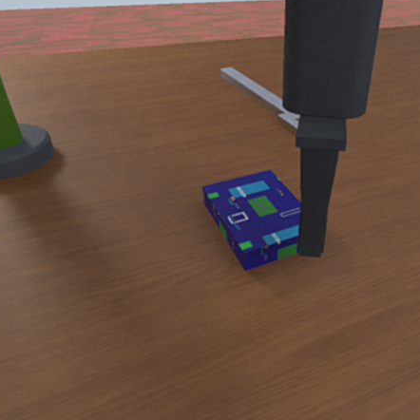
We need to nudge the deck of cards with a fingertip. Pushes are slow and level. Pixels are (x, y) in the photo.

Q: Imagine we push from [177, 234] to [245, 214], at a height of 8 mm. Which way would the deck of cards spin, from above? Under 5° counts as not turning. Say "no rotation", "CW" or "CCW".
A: CW
